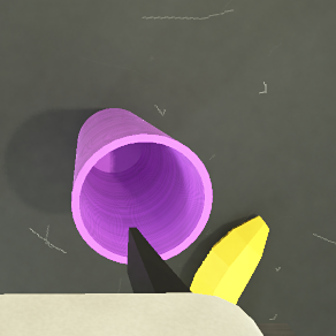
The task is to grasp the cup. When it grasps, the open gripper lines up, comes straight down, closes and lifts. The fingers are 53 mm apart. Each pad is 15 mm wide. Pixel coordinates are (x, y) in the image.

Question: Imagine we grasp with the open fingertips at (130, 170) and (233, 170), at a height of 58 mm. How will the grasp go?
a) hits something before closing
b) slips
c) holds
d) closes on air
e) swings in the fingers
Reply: c
